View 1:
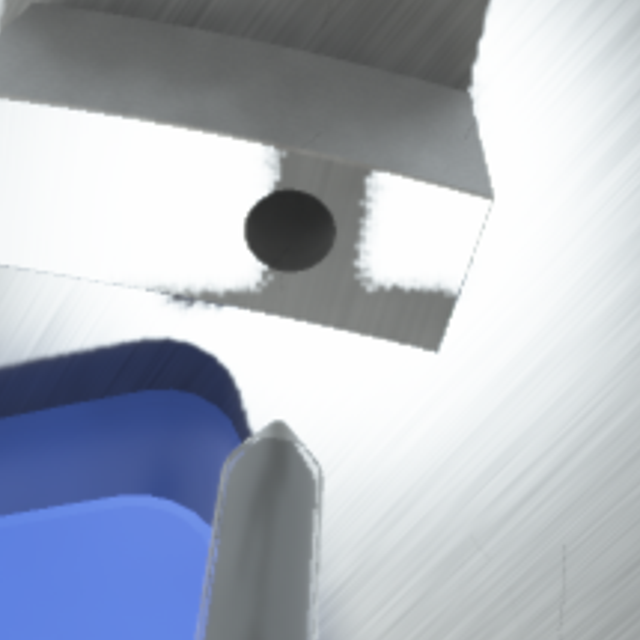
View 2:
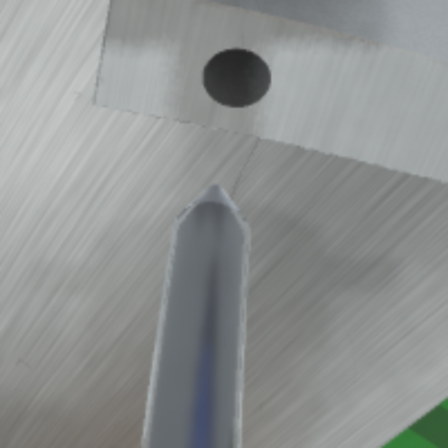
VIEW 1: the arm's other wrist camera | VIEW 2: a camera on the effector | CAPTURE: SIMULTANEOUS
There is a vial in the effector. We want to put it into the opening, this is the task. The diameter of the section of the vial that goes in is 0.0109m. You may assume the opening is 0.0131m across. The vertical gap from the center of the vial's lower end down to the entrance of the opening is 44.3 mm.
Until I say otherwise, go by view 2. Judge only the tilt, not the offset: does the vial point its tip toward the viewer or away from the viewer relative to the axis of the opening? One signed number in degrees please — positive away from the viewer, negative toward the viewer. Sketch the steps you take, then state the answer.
Tip at (215, 192)
30 mm back along its center line: (200, 335)
If it were straight, that would be at (200, 335)
The difference has a component of 0.0 px toward the viewer
At about 5.74 px/mm, that's 0.0 / 5.74 = 0.0 mm
Its rear end leans asin(0.0 / 30) = 0° that way
So: 0

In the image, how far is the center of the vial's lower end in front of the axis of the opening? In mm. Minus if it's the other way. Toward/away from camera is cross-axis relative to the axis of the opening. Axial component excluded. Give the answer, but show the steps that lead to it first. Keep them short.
View 2: tip at (215, 192), opening at (236, 78)
View 1: tip at (278, 429), opening at (289, 231)
Let g be the gap along the axis, d the offset away from view 2's camera, and s the offset to the right in view 2
s ≈ -1.7 mm
In view 2 it looks 17.1 mm out along the axis: 0.48 g + 0.88 d + 0.01 s = 17.1
In view 1 it looks 22.1 mm out along the axis: 0.41 g - 0.91 d + 0.04 s = 22.1
Solving: g = 44.0 mm, d = -4.5 mm
So: 4.5
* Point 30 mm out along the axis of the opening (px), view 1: (274, 331)
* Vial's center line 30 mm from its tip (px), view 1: (258, 609)
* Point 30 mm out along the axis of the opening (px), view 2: (228, 164)
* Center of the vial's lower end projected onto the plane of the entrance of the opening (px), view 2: (230, 57)
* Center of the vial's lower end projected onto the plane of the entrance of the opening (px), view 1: (298, 260)

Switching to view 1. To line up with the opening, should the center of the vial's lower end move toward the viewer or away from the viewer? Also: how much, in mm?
Toward, 4.5 mm

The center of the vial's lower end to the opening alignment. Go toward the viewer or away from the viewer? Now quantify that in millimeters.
Toward, 4.5 mm
